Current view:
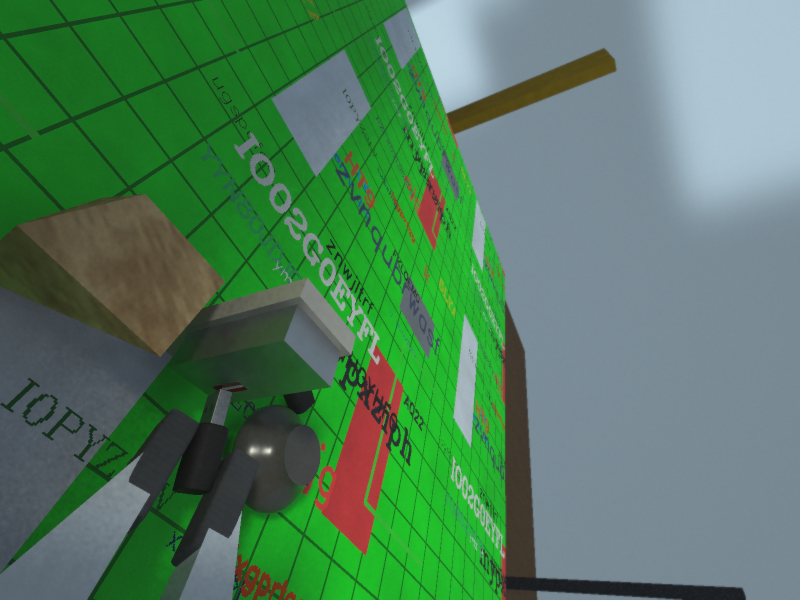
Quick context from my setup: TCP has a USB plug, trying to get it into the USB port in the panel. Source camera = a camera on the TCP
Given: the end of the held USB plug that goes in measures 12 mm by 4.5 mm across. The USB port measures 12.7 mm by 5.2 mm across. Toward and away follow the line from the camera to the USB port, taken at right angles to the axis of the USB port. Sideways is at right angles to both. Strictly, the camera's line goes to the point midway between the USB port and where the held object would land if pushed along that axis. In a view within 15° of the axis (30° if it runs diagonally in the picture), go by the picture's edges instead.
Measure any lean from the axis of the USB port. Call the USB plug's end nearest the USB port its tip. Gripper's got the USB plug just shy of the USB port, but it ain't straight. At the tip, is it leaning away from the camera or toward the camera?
Toward
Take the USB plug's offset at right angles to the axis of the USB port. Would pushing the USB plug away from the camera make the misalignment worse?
Yes
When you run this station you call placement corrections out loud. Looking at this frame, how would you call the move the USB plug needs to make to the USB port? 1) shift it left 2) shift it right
2
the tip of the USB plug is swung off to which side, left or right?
left
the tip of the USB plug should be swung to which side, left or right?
right
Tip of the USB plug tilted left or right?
Left
